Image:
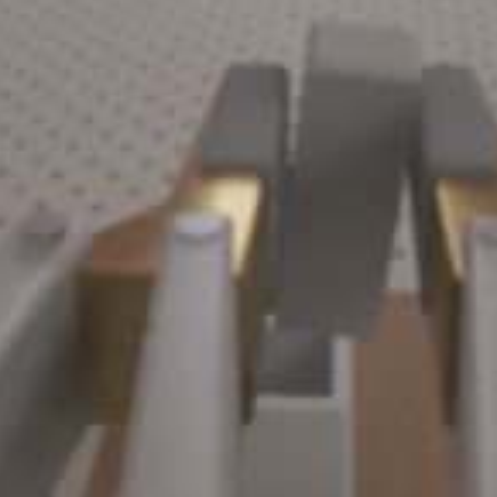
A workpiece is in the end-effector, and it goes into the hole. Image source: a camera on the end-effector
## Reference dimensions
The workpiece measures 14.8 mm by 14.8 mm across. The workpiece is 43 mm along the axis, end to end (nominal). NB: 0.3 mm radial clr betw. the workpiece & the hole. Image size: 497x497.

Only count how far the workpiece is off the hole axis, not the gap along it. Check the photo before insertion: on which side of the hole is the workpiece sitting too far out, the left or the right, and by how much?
The right, 6.5 mm

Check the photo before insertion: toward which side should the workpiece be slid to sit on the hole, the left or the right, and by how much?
The left, 6.5 mm

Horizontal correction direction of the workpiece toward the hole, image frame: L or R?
L

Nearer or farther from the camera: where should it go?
farther

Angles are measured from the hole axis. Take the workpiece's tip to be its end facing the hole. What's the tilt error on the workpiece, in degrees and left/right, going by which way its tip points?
7° left

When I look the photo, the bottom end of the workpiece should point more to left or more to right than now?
right

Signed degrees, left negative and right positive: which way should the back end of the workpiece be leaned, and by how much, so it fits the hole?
-7°
